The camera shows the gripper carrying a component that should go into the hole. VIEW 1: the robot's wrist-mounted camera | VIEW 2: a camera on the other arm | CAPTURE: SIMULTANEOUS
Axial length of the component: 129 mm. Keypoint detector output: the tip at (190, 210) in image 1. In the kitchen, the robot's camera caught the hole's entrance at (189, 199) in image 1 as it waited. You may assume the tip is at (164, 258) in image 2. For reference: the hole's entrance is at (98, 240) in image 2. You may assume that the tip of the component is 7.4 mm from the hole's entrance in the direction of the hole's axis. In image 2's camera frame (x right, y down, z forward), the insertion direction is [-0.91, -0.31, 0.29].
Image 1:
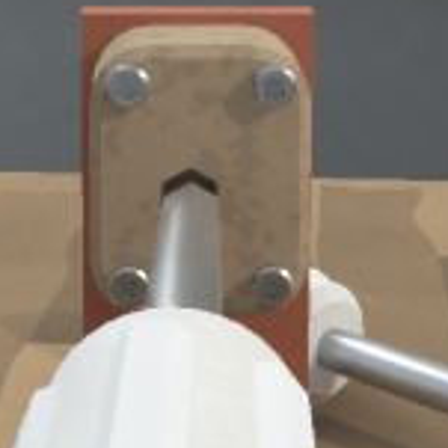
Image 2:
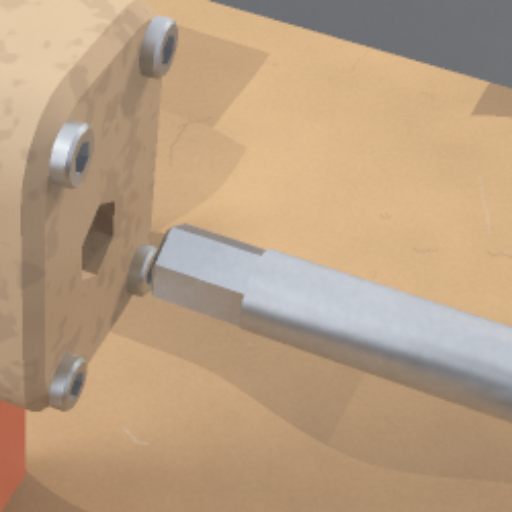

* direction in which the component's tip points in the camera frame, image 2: [-0.89, -0.34, 0.32]
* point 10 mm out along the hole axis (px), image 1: (191, 218)
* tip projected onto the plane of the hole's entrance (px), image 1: (189, 196)
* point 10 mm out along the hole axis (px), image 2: (188, 268)

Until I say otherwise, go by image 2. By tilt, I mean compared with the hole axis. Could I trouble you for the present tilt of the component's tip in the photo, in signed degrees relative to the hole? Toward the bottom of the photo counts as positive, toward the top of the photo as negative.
-1.6°

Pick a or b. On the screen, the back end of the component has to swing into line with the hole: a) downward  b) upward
b

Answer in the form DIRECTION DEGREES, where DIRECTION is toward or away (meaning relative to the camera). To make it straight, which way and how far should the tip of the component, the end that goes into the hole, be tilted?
toward 1.9

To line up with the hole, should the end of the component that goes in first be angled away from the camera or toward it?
toward
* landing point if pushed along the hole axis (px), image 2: (98, 238)

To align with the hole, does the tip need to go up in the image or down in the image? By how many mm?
down, 0.3 mm
